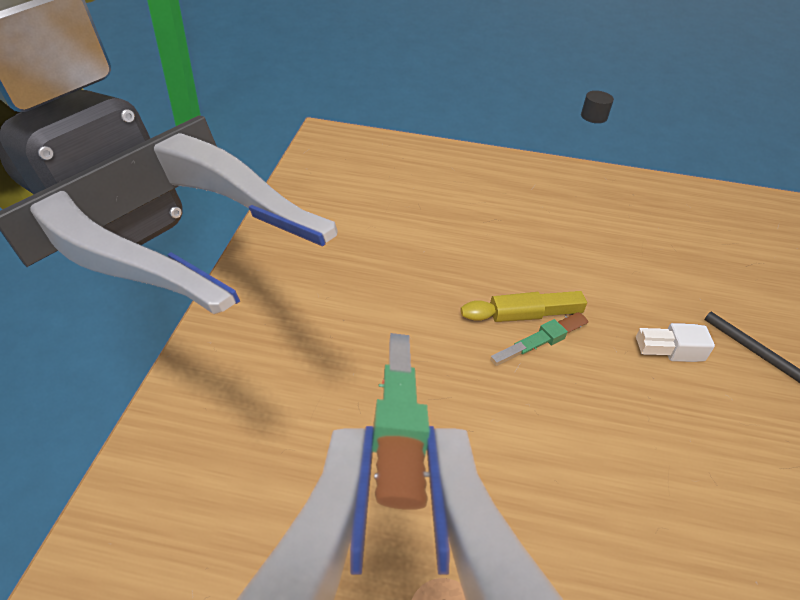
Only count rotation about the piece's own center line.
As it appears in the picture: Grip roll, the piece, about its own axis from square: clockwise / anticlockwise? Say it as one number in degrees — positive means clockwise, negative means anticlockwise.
8
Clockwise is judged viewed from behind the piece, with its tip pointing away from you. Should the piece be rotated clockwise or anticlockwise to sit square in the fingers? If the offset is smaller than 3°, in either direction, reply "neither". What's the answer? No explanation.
Anticlockwise
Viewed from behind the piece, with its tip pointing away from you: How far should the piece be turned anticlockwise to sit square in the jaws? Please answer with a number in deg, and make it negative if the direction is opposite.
8
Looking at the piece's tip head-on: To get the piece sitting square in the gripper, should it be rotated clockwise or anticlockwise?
Clockwise
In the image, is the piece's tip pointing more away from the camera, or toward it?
Away
